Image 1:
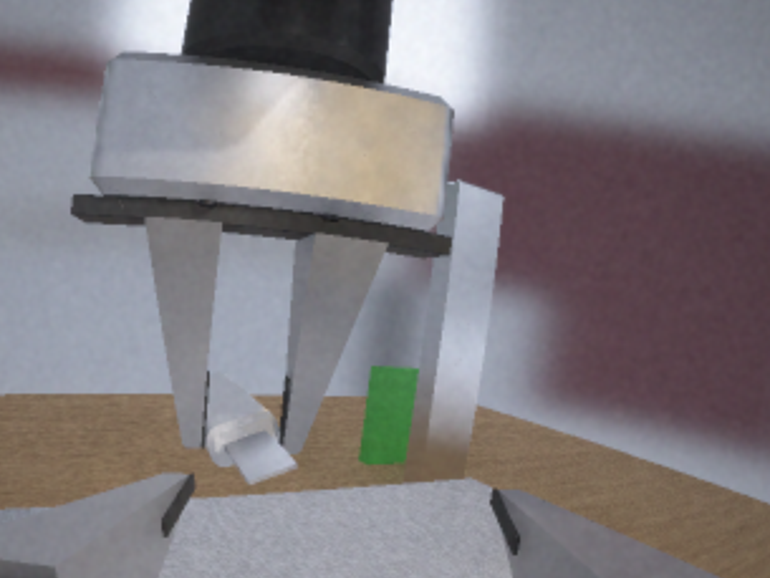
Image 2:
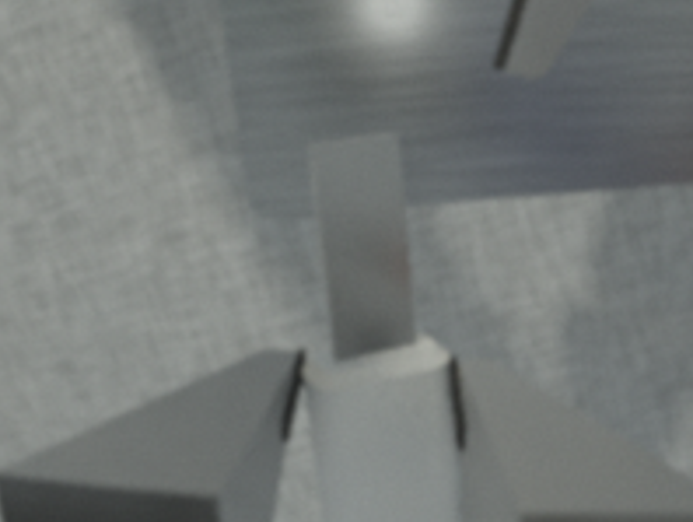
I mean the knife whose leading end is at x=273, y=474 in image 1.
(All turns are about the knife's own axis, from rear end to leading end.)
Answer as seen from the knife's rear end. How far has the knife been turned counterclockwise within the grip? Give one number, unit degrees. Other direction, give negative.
-21
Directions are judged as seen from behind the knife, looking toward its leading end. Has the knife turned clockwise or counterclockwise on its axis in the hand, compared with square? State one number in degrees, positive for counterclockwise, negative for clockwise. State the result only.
-21
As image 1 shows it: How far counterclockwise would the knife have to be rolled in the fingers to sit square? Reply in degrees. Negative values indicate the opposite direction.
-21
